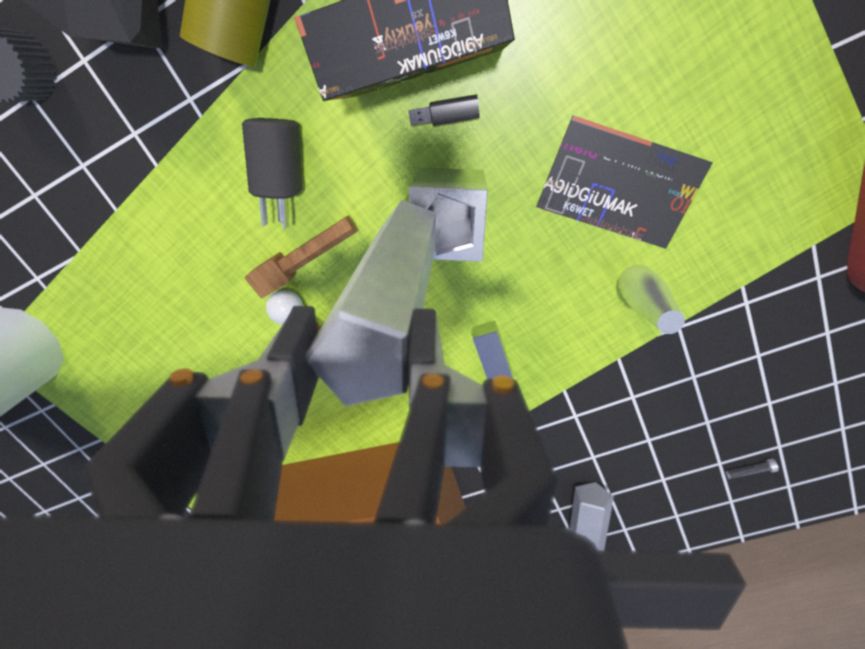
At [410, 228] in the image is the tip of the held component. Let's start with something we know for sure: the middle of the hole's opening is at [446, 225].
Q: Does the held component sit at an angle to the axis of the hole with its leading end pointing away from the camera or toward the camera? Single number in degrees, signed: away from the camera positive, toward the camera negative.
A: 0
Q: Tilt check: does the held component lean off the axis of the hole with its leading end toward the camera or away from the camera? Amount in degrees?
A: 0 degrees
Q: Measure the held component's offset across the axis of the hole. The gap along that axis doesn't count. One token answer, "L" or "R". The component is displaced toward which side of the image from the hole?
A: L
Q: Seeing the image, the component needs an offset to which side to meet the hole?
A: The right
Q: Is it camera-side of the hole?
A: No.
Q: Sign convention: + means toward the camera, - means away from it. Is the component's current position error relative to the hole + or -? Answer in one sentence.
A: The error is -.
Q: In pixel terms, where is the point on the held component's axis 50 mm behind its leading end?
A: [398, 262]
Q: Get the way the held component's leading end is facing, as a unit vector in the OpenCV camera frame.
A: [0.06, -0.44, 0.89]
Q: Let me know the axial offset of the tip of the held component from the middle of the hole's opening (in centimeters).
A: 0.44 cm
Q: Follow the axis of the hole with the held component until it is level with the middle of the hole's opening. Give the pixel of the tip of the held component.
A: [411, 226]
